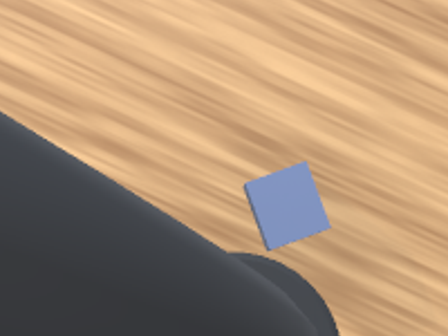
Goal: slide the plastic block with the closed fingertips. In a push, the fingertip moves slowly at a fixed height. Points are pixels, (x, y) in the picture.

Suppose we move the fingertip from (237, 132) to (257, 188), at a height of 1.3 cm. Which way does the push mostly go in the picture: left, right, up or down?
down

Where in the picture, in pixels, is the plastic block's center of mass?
(286, 206)

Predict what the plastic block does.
It slides, and turns counterclockwise by about 25° (seen from above).
